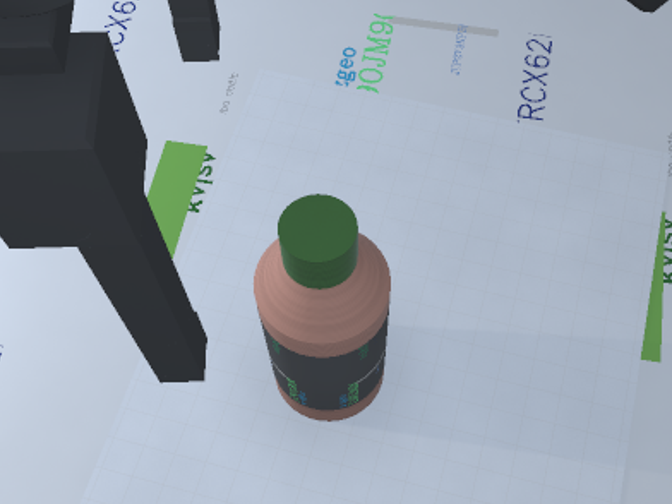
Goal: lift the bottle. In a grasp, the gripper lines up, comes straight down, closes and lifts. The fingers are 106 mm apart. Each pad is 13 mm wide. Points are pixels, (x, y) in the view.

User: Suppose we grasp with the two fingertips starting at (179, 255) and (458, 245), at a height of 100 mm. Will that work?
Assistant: Yes
